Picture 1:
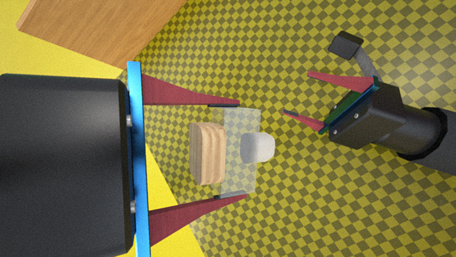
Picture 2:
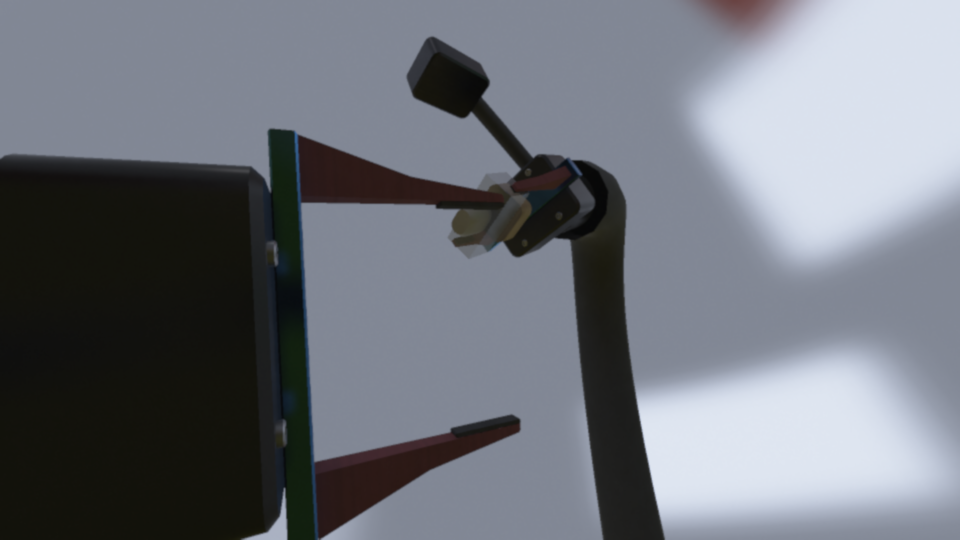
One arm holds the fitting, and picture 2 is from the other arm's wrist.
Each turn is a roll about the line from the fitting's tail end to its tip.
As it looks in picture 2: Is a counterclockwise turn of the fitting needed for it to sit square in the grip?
No

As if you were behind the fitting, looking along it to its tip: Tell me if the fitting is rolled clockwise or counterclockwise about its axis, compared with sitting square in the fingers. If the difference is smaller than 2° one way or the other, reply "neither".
Clockwise

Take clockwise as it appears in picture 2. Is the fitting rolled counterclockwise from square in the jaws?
Yes

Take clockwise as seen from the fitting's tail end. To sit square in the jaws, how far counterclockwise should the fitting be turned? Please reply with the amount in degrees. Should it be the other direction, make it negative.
13
